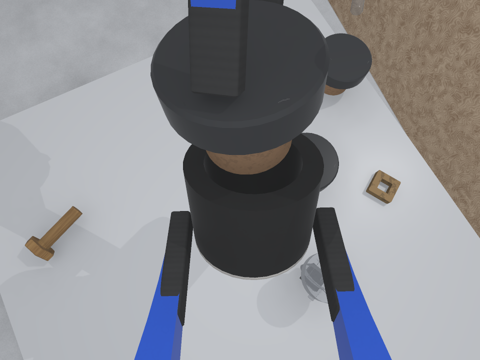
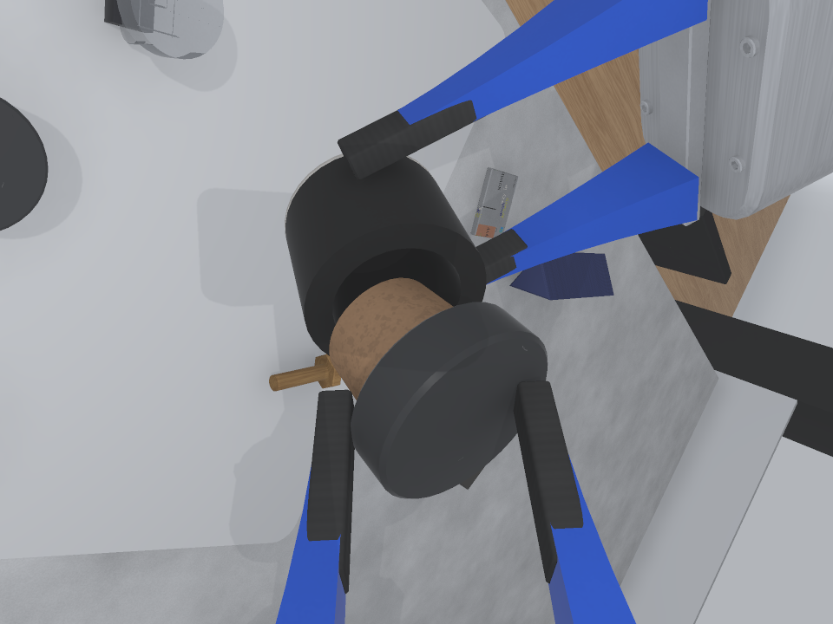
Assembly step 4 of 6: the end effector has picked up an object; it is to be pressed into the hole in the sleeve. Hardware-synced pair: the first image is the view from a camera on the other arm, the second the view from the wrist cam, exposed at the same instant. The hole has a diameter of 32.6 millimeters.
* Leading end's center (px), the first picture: (247,136)
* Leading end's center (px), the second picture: (382,330)
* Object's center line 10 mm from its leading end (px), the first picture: (245,117)
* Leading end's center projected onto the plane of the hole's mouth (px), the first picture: (247,148)
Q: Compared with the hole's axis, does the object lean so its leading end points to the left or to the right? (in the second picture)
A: Left
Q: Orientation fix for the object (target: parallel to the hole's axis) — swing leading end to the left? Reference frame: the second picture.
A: No
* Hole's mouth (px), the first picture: (253,159)
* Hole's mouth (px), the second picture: (398,302)
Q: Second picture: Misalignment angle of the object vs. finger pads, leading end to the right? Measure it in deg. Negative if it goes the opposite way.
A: -33
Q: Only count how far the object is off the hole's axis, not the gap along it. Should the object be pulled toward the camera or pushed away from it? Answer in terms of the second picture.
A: pulled
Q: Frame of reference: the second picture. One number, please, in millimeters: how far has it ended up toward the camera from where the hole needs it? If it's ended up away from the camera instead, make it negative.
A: -2.1 mm
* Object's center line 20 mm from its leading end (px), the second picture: (431,380)
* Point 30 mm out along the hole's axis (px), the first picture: (254,72)
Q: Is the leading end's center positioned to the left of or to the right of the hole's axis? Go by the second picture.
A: Left
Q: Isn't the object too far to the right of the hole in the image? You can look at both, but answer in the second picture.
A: No
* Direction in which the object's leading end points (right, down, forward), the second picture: [-0.58, -0.55, 0.61]
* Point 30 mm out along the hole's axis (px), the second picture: (435,394)
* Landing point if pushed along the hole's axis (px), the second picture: (378,316)
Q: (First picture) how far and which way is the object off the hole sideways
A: 1.8 mm left
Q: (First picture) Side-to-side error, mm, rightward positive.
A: -1.8 mm
